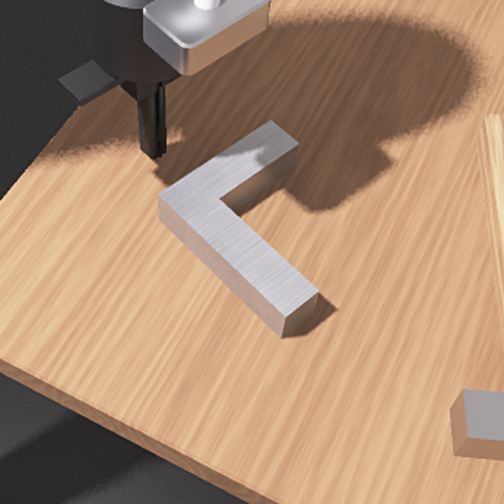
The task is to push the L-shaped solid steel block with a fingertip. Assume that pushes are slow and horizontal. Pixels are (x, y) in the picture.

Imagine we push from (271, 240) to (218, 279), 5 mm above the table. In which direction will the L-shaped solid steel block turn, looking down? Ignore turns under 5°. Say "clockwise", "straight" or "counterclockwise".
clockwise

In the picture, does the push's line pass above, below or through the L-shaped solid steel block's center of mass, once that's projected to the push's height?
Below it

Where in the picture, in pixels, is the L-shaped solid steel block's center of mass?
(238, 220)

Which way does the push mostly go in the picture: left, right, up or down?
left
